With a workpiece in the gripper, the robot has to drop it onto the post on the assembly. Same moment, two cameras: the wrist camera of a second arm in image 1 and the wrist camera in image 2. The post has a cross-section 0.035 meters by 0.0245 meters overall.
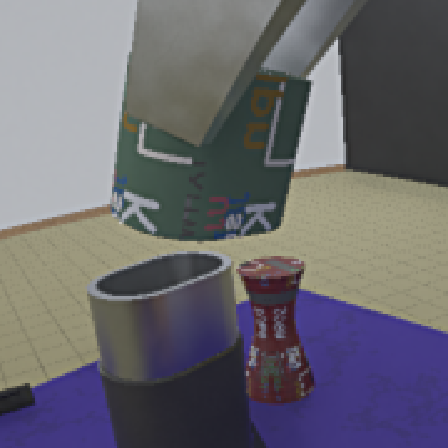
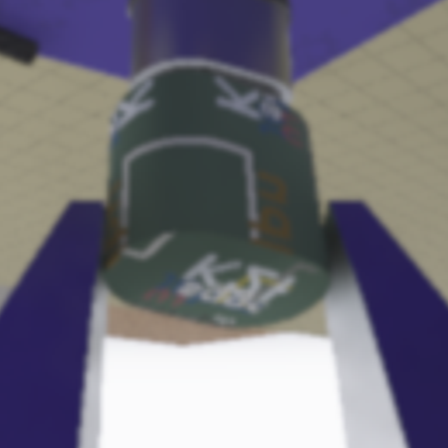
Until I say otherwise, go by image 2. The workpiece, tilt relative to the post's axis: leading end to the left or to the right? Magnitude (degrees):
left, 1°
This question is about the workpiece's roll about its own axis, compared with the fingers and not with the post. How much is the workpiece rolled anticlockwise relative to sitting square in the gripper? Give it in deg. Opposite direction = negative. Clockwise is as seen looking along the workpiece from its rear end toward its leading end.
-30
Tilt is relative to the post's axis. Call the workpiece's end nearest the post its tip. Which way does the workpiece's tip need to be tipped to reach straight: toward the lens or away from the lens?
Toward the lens, by 16°.
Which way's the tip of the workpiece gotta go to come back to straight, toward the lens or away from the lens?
Toward
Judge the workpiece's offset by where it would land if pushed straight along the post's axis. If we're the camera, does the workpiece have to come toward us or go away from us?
away from us
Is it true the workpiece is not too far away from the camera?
Yes
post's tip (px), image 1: (160, 272)
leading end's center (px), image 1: (198, 214)
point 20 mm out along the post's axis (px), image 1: (148, 187)
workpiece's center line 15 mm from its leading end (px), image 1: (209, 147)
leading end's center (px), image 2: (211, 132)
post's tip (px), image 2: (212, 95)
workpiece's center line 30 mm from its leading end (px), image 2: (218, 270)
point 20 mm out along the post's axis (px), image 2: (213, 185)
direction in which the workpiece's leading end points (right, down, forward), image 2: [-0.02, -0.83, 0.55]
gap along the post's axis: 13.1 mm
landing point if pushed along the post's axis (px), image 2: (210, 71)
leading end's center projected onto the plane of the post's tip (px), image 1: (204, 271)
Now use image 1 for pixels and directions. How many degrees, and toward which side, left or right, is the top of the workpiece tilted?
14 degrees, right
